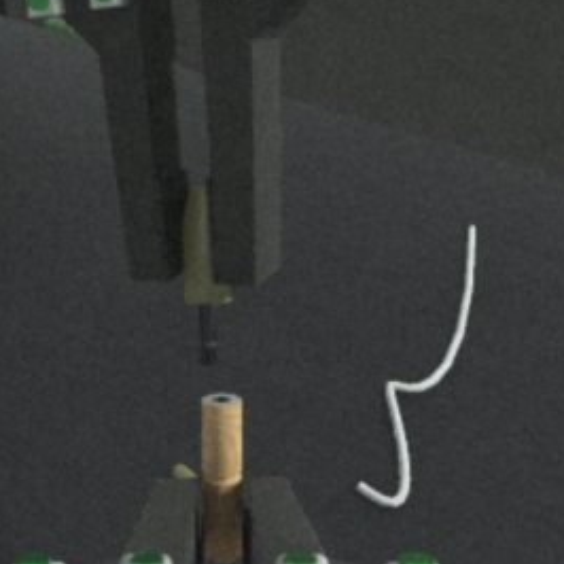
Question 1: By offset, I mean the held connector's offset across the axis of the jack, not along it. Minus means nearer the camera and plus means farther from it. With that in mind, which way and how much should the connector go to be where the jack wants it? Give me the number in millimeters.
-9.9 mm
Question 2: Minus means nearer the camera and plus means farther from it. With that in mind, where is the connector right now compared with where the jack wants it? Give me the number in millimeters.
+9.9 mm
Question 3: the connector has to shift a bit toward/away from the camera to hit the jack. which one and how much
toward, 9.9 mm
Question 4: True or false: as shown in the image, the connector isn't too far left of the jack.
False
